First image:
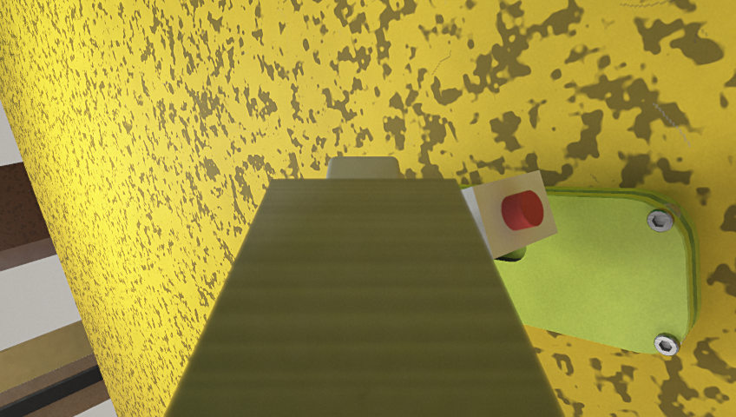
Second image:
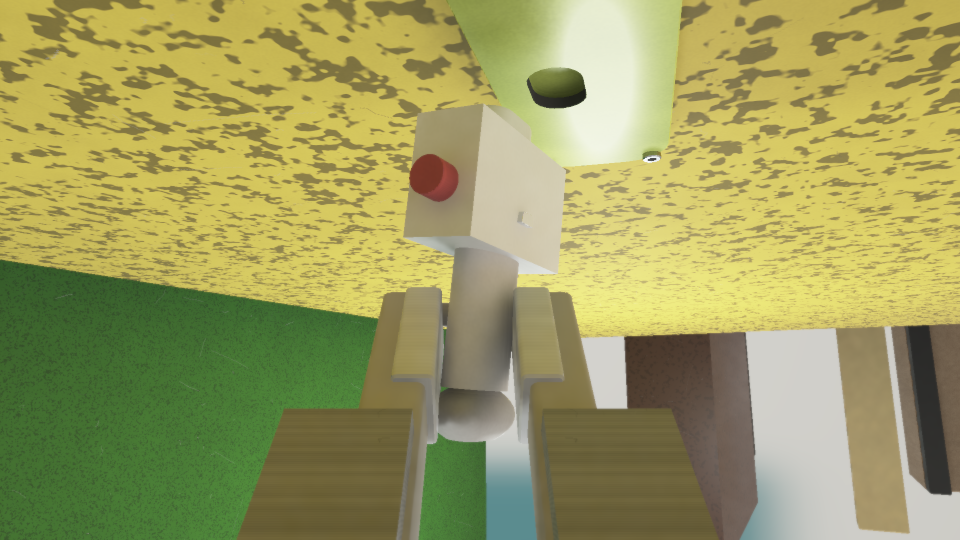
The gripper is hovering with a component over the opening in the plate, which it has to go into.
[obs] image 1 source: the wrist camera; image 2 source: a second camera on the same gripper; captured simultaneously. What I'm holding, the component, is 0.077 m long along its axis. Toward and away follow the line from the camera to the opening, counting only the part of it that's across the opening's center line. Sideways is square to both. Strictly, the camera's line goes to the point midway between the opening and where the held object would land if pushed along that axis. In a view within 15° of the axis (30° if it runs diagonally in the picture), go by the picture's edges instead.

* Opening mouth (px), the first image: [495, 240]
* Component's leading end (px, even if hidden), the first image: [494, 214]
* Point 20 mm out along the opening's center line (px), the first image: [458, 260]
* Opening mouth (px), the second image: [557, 89]
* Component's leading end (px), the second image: [501, 120]
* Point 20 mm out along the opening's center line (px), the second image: [559, 162]
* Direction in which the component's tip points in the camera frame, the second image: [0.10, -0.98, 0.16]
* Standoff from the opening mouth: 11.2 mm
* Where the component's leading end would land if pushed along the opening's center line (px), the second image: [500, 79]
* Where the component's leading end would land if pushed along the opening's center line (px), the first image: [515, 204]

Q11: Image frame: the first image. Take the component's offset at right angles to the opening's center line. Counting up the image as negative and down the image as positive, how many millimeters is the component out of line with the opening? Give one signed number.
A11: -7.4 mm

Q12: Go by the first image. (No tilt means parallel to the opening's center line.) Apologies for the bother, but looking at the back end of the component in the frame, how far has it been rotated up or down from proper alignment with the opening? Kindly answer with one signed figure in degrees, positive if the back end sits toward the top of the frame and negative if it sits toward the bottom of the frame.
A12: +5°

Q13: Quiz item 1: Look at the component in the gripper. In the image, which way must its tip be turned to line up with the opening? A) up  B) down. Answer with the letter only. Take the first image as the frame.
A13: A

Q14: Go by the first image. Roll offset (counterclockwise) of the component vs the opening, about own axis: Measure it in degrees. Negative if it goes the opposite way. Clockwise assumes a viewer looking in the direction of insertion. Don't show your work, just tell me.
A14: 15

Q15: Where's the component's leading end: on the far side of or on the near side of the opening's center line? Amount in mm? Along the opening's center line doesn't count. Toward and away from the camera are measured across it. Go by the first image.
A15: 14.1 mm to the near side

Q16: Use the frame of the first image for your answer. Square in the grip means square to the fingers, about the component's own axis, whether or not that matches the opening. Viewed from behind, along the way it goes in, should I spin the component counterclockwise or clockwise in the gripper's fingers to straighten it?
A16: clockwise

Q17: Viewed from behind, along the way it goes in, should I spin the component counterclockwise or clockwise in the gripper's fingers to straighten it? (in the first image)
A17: clockwise

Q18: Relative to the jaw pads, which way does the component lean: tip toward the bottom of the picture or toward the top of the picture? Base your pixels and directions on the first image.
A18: Down

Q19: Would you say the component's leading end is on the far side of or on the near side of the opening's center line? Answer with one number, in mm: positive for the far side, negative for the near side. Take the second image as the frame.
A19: -6.8
